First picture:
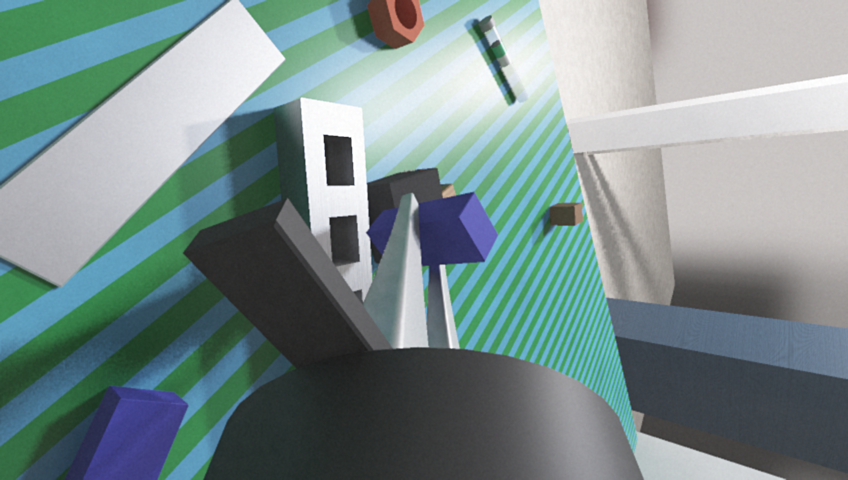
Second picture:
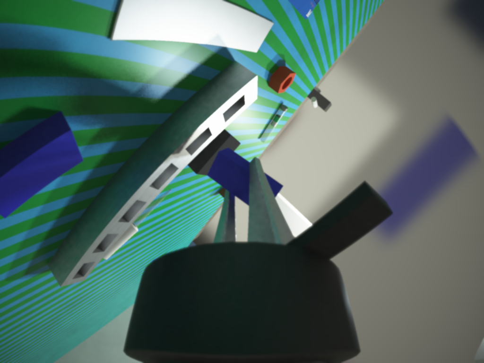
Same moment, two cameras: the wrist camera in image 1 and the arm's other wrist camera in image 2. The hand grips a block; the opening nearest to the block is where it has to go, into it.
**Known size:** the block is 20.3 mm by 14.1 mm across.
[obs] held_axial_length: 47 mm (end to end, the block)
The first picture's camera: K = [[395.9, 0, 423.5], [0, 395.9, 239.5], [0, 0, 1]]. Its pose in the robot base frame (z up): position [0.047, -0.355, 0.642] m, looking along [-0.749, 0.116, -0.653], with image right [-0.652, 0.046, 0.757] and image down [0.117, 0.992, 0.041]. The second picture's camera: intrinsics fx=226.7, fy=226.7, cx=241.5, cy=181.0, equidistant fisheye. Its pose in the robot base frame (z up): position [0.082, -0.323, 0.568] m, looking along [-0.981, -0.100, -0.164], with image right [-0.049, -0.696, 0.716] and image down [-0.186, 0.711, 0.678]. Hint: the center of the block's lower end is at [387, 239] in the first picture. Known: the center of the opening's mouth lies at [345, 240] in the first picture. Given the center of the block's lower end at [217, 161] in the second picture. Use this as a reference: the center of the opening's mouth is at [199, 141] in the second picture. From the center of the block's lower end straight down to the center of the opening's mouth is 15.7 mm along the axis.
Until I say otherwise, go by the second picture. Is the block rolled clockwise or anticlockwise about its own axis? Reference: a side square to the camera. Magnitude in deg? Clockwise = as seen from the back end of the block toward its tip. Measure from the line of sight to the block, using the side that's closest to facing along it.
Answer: anticlockwise, 27°
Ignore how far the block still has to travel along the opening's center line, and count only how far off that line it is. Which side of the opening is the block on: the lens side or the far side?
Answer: the far side
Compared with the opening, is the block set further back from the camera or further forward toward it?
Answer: Further back
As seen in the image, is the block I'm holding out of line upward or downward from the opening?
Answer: downward
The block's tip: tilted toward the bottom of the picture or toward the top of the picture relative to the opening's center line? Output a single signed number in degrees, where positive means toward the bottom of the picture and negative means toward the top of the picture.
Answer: 8
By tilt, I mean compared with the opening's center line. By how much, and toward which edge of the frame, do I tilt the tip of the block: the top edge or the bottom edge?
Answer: 8° toward the top edge
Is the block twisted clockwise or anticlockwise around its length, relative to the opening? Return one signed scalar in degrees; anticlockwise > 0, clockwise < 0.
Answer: 35
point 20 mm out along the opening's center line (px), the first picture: [376, 242]
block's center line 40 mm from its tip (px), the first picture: [463, 229]
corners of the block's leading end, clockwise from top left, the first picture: [382, 210], [407, 246], [391, 268], [364, 232]
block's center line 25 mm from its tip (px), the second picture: [246, 181]
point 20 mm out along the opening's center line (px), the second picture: [219, 160]
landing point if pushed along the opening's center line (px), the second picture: [202, 146]
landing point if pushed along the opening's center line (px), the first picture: [362, 238]
